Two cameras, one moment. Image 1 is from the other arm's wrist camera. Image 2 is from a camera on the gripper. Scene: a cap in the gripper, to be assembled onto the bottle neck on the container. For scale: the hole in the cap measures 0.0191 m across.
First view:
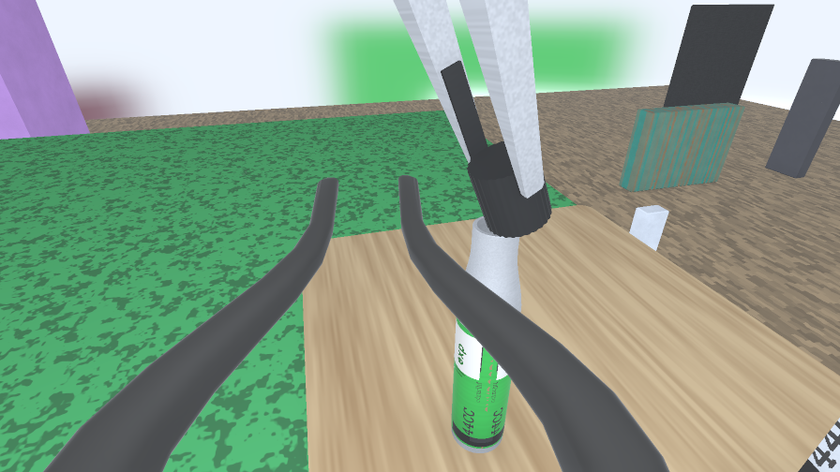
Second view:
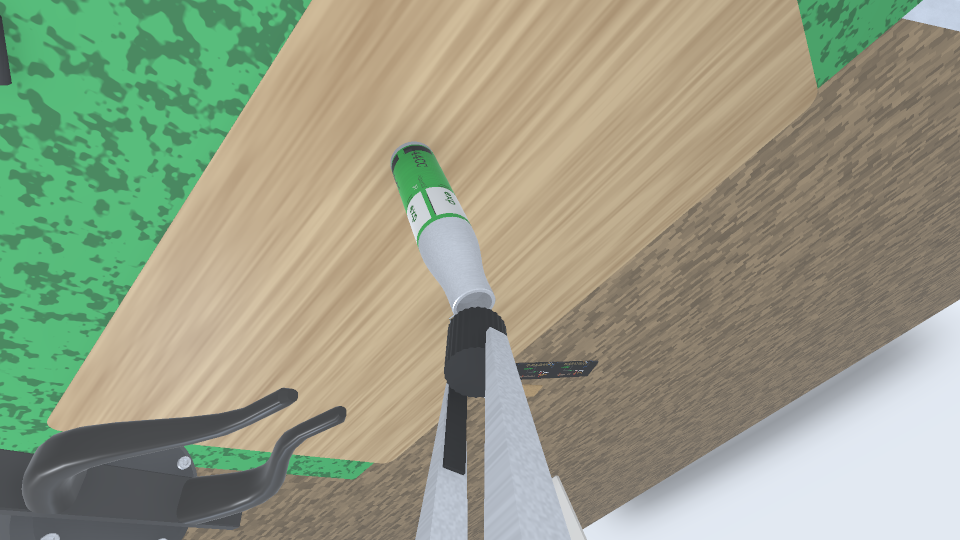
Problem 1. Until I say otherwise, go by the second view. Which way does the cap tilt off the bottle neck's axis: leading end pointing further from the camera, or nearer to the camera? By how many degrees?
Further, 18.5°

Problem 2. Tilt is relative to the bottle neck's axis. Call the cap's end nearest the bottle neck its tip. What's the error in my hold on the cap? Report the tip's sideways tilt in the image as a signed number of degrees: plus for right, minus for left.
13.0°

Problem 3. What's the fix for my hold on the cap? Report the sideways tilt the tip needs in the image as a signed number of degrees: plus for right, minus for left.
-13.0°

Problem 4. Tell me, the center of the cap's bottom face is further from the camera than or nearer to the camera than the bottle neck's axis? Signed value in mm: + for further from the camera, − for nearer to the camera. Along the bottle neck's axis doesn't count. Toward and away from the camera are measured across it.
7.7

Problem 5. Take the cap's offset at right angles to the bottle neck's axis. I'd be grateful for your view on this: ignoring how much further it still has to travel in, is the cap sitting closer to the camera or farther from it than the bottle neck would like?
farther
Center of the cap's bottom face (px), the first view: (518, 215)
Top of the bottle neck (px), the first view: (496, 225)
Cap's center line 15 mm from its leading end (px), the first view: (508, 182)
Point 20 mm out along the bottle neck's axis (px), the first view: (501, 176)
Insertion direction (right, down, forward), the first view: [0.01, 0.87, 0.49]
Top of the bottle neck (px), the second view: (474, 305)
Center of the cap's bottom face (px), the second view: (477, 330)
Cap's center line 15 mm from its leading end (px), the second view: (477, 355)
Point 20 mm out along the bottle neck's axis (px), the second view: (490, 343)
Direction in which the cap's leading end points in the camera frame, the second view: [0.00, -0.48, 0.87]
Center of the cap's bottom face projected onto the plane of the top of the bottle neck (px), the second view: (472, 319)
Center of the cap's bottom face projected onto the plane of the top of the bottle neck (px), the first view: (516, 231)

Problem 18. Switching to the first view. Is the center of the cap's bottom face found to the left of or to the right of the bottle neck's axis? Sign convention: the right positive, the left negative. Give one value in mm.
7.6
